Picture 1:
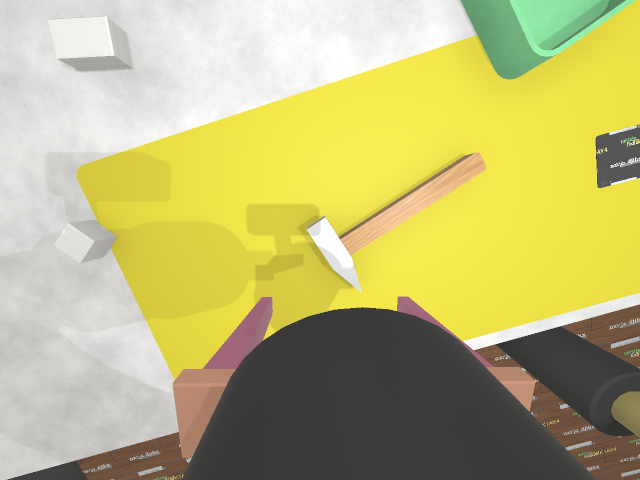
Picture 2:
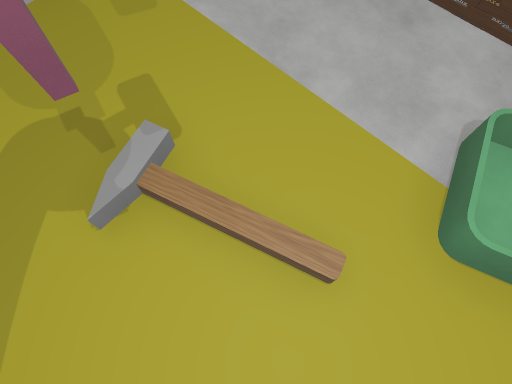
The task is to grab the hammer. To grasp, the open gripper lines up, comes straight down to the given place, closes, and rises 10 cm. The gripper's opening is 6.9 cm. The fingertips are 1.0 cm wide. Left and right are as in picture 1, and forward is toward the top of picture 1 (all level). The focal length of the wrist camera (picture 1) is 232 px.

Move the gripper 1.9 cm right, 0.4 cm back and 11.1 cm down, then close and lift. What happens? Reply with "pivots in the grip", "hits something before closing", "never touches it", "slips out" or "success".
success

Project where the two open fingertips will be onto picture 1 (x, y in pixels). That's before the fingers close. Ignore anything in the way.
[312, 258] and [379, 257]

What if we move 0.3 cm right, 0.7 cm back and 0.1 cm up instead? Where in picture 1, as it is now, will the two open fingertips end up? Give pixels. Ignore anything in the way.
[278, 317] and [403, 316]

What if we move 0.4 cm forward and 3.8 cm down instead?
[282, 274] and [379, 274]

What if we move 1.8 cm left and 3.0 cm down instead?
[253, 284] and [355, 284]
